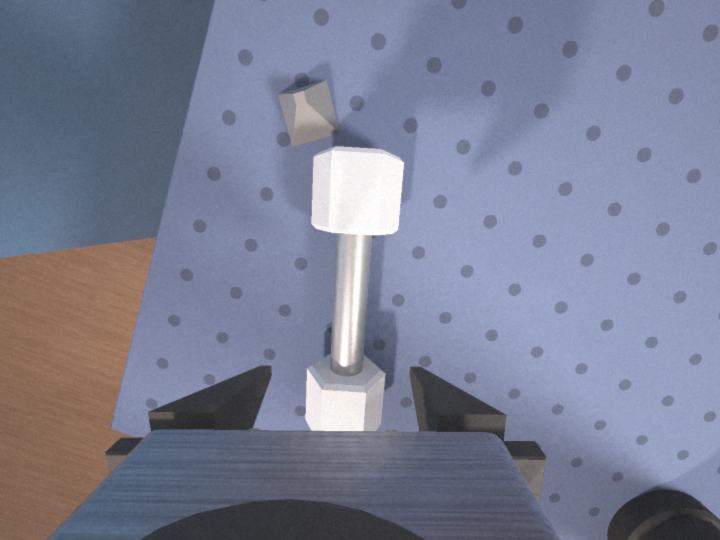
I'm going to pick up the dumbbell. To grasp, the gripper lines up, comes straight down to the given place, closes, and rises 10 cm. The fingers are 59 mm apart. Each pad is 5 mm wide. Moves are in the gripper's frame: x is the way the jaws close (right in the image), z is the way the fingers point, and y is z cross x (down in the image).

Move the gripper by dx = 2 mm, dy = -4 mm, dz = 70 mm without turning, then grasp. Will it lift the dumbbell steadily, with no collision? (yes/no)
no
